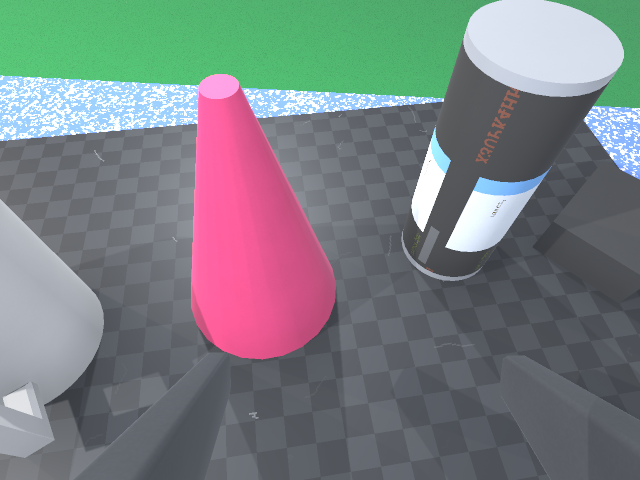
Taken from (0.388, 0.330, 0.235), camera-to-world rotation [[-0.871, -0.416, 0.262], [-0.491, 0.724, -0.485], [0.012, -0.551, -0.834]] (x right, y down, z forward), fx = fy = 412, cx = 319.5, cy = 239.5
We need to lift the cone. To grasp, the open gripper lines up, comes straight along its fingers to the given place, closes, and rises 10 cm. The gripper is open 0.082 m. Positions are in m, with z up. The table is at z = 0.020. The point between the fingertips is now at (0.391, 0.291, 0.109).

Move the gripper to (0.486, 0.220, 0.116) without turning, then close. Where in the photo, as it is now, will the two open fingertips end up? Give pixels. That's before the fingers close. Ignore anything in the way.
(147, 112) and (336, 115)

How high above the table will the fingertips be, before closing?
0.096 m

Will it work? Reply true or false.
true

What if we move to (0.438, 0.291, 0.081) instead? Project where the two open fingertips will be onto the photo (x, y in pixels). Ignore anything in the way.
(145, 333) and (356, 335)

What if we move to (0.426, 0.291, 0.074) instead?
(173, 353) and (380, 355)

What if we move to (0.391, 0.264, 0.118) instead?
(277, 286) and (536, 289)

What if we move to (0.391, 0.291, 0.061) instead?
(250, 405) and (456, 407)

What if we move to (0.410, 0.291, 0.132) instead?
(159, 312) and (466, 316)

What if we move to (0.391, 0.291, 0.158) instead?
(188, 302) and (593, 306)

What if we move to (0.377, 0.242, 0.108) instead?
(347, 269) and (577, 271)

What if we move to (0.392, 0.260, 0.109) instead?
(283, 289) and (524, 292)
